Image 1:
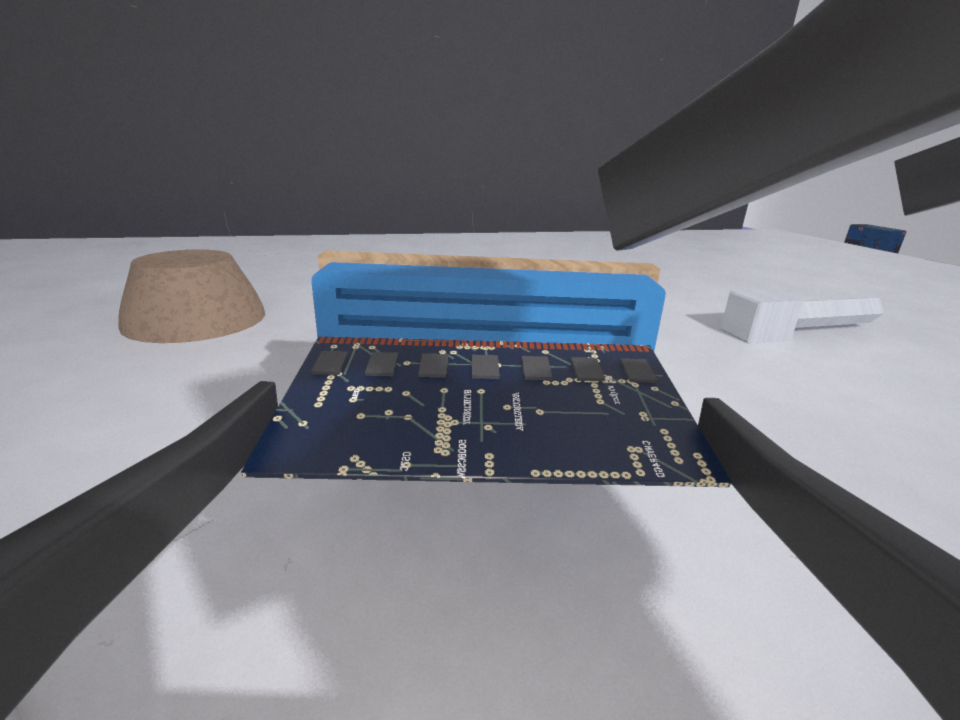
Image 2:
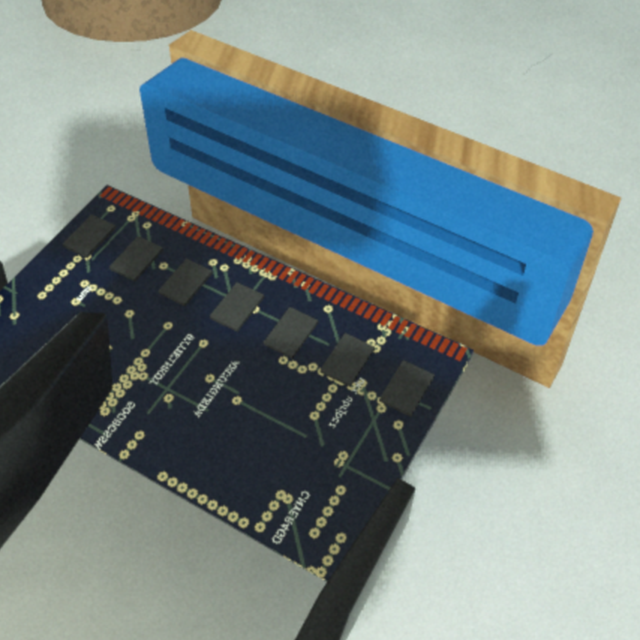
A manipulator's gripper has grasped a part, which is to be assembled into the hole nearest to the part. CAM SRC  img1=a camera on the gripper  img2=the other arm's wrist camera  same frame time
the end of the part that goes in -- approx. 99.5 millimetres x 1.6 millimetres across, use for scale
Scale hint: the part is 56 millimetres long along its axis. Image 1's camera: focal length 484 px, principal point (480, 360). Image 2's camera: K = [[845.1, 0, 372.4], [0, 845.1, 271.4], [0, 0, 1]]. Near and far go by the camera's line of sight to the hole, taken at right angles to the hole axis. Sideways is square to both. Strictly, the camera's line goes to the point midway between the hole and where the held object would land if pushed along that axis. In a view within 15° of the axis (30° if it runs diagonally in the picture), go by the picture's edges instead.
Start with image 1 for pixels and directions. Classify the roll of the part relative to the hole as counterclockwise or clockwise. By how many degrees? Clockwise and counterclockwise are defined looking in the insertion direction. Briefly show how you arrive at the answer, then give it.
Across its leading end, its midline runs from (327, 338) to (640, 346)
Matched to the hole, that would run from (327, 338) to (640, 347)
So it's rolled about 0°
So: 0°
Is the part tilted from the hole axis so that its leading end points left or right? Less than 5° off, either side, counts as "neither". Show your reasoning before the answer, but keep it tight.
Leading end at (485, 342)
50 mm back along its center line: (488, 460)
If it were straight, that would be at (483, 433)
The difference has a component of 4.9 px right
At about 4.76 px/mm, that's 4.9 / 4.76 = 1.0 mm
Its rear end leans asin(1.0 / 50) = 1° that way, so its leading end points left
So: neither
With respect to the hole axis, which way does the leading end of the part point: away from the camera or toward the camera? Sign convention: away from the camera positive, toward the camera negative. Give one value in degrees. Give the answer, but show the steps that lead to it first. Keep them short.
If it were straight, the part would be seen about 22° from end-on
It's seen about 30° from end-on
Its rear end leans 30 - 22 = 8° away from the camera, so its leading end points toward the camera
So: -8
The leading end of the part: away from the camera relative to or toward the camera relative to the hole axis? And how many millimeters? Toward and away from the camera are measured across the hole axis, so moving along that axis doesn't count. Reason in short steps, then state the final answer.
Image 1: leading end at (485, 342), hole at (484, 325)
Image 2: leading end at (276, 262), hole at (330, 214)
Let g be the gap along the axis, d the offset away from image 1's camera, and s the offset to the right in image 1
s ≈ 0.3 mm
In image 1 it looks 5.2 mm out along the axis: 0.34 g + 0.94 d = 5.2
In image 2 it looks 16.4 mm out along the axis: 0.78 g + 0.54 d - 0.32 s = 16.4
Solving: g = 23.1 mm, d = -2.8 mm
So: 2.8 mm toward
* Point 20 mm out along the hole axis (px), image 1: (484, 347)
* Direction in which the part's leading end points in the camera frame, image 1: [0.00, -0.53, 0.85]
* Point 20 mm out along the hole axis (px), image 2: (284, 262)
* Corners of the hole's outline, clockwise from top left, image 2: (170, 137), (516, 291), (513, 302), (172, 149)
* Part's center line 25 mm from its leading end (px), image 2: (212, 343)
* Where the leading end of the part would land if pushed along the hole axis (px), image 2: (331, 206)
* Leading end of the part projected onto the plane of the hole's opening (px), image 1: (485, 317)
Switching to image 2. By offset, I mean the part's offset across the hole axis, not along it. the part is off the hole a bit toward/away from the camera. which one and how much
toward, 2.6 mm
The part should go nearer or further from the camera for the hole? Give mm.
Further, 2.6 mm.
